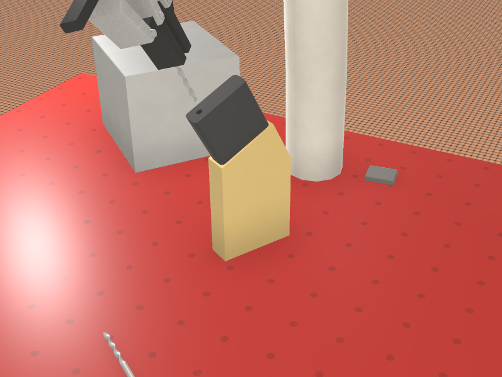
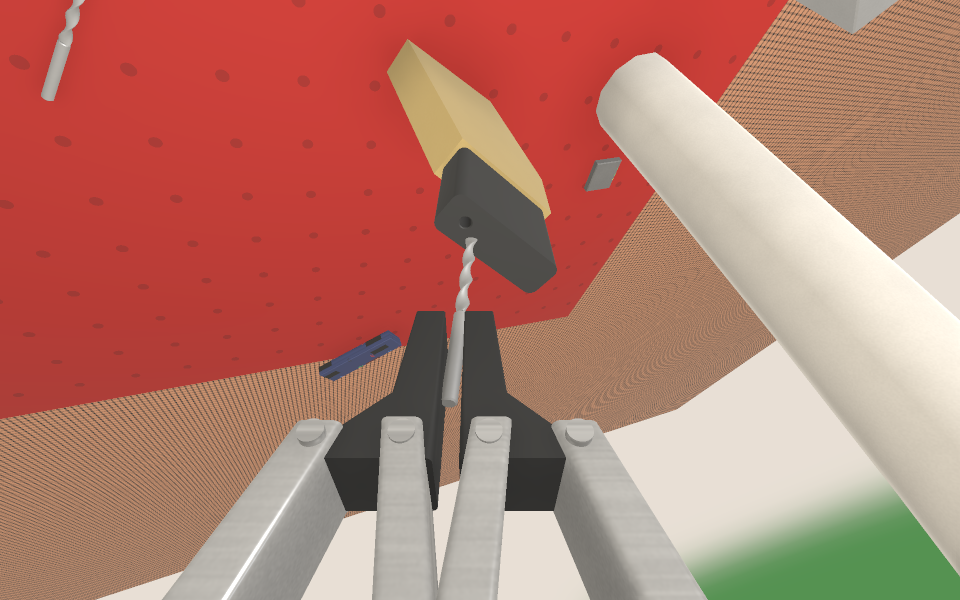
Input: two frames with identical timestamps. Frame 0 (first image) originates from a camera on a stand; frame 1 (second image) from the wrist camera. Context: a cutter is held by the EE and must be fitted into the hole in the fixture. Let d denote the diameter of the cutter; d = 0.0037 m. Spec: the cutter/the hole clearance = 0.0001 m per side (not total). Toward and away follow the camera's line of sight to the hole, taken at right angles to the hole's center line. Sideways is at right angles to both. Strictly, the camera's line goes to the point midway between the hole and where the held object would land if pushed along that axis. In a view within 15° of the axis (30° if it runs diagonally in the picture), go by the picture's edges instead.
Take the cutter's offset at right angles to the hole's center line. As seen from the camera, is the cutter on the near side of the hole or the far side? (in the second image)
far
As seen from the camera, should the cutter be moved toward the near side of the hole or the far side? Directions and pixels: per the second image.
near
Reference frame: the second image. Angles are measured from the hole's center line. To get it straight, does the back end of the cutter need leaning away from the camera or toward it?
Toward the camera
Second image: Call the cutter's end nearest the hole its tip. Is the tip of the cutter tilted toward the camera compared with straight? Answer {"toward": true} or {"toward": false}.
{"toward": true}
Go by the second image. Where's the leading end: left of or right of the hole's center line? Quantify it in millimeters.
Right, 2.1 mm
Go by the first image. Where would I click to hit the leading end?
[195, 99]
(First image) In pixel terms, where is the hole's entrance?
[199, 111]
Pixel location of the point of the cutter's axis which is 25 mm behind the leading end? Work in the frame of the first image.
[180, 72]
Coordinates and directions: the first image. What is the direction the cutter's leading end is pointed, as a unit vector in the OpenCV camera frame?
[0.31, 0.58, 0.76]
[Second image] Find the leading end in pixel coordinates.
[471, 239]
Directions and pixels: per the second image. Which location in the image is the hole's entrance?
[465, 222]
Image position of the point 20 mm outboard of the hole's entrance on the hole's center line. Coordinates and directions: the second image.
[463, 256]
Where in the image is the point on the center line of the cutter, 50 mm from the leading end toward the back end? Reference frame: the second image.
[453, 372]
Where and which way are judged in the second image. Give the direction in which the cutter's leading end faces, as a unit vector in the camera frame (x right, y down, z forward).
[0.07, -0.71, 0.70]
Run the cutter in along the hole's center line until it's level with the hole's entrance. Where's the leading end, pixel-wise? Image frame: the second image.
[471, 225]
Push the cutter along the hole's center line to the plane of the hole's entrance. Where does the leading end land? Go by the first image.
[201, 109]
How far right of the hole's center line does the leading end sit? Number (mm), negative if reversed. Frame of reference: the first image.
2.0
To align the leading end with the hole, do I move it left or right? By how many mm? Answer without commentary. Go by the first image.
Left, 2.0 mm
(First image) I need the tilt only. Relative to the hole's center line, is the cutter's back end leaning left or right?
Right
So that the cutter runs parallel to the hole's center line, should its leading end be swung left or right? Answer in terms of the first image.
Right
